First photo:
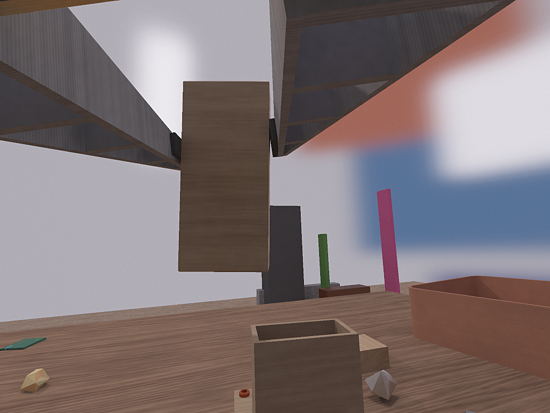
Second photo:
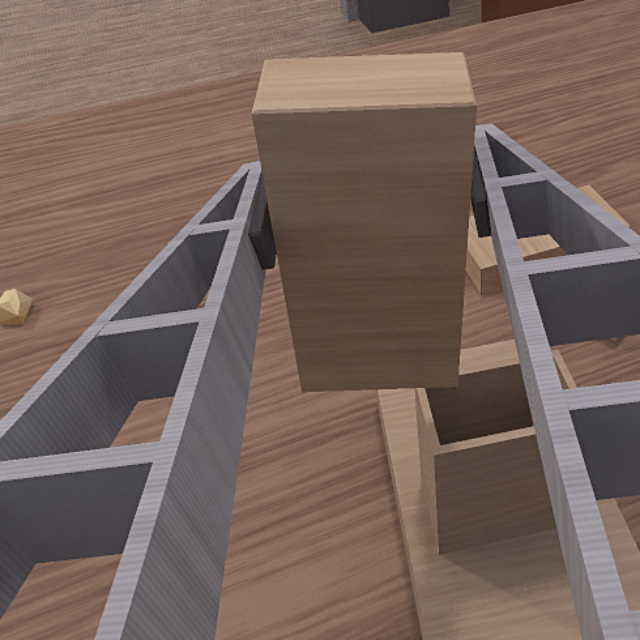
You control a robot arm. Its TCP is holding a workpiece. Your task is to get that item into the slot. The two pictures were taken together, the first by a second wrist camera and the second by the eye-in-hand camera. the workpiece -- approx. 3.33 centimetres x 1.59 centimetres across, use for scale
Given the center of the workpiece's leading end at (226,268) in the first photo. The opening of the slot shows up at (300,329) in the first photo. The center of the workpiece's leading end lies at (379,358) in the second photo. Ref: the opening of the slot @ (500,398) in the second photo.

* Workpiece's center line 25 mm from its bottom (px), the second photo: (375,283)
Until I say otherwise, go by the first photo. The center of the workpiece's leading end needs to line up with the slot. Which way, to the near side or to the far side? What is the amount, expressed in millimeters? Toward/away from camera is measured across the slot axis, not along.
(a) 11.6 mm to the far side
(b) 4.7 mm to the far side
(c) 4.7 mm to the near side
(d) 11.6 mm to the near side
b
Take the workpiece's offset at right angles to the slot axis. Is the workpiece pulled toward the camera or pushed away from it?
pulled
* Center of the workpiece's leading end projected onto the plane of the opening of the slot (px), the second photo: (387,427)
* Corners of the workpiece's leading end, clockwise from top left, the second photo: (308,333), (448,328), (455,386), (304,391)
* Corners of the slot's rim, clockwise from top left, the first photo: (255,326), (334,319), (351,332), (259,340)
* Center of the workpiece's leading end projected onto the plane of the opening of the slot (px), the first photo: (227,336)
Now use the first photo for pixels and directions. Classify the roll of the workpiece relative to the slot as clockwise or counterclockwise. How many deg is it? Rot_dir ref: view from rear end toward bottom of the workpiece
9° clockwise
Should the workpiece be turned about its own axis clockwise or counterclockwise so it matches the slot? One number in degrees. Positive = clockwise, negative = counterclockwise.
-9
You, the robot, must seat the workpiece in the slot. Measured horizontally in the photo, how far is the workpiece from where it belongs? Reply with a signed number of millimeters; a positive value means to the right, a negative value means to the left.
-28.9 mm
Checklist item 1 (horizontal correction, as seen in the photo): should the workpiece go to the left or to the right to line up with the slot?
Right
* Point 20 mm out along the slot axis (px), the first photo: (298,278)
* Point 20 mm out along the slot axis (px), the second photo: (502,345)
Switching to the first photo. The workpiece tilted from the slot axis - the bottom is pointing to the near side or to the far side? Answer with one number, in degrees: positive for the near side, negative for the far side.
-4
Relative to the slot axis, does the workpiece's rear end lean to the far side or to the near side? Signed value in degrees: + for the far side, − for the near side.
-4
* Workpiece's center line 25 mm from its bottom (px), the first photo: (227,205)
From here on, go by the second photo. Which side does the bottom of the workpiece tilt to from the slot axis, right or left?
Left
